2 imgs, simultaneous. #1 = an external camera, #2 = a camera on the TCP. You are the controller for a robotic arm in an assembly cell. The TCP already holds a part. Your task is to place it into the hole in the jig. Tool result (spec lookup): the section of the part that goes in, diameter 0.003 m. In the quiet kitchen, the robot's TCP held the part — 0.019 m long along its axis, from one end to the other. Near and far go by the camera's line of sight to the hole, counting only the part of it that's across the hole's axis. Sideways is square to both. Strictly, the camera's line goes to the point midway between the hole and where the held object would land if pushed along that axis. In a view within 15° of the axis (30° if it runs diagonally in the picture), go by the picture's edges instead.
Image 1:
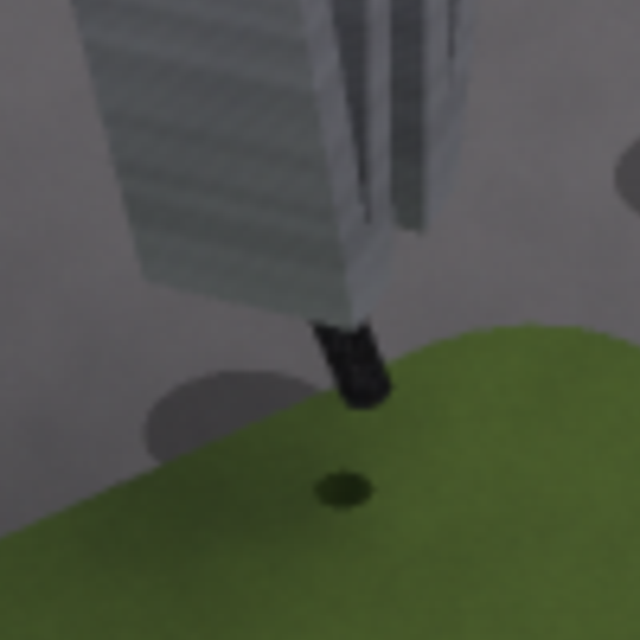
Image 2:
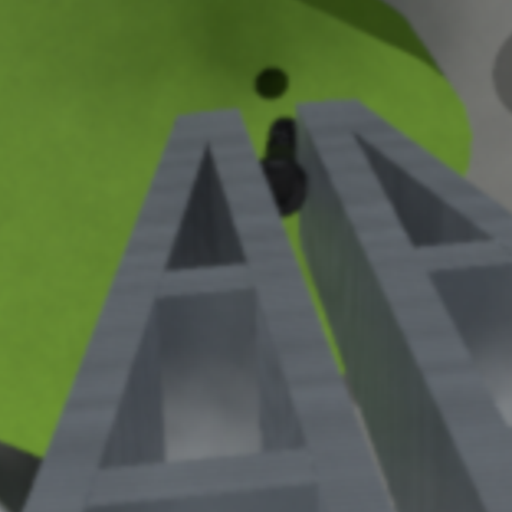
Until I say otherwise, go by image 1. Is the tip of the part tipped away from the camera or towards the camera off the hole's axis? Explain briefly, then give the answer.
If it were straight, the part would be seen about 53° from end-on
It's seen about 48° from end-on
Its rear end leans 53 - 48 = 5° towards the camera, so its tip points away from the camera
Answer: away

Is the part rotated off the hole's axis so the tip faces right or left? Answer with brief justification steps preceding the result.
Tip at (367, 393)
10 mm back along its center line: (316, 264)
If it were straight, that would be at (362, 245)
The difference has a component of 47.3 px left
At about 18.55 px/mm, that's 47.3 / 18.55 = 2.5 mm
Its rear end leans asin(2.5 / 10) = 14° that way, so its tip points right
Answer: right

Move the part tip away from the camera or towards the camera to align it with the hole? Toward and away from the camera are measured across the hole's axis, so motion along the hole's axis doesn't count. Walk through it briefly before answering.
Image 1: tip at (367, 393), hole at (343, 489)
Image 2: tip at (285, 132), hole at (271, 83)
Let g be the gap along the axis, d the offset away from image 1's camera, and s the offset to the right in image 1
s ≈ 1.5 mm
In image 1 it looks 5.2 mm out along the axis: 0.79 g + 0.62 d = 5.2
In image 2 it looks -0.5 mm across the axis (right is positive): 1.0 d + 0.09 s = -0.5
Solving: g = 7.1 mm, d = -0.6 mm
Answer: away

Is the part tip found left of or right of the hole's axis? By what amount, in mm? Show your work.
Tip at (367, 393), hole at (343, 489)
Gap along the axis ≈ 7.1 mm
Pushed straight in, it lands at (370, 496)
Its miss has a component of 26.7 px right
Scale that way ≈ 18.19 px/mm
Offset = 26.7 / 18.19 = 1.5 mm
Answer: right, 1.5 mm
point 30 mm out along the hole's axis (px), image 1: (328, 45)
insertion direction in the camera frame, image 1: [0.02, 0.81, 0.59]
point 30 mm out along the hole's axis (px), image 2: (336, 237)
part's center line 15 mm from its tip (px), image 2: (278, 177)
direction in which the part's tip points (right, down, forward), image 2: [0.12, -0.17, 0.98]
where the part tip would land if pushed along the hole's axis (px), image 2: (272, 99)

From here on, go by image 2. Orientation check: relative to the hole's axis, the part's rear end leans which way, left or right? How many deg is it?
left, 7°
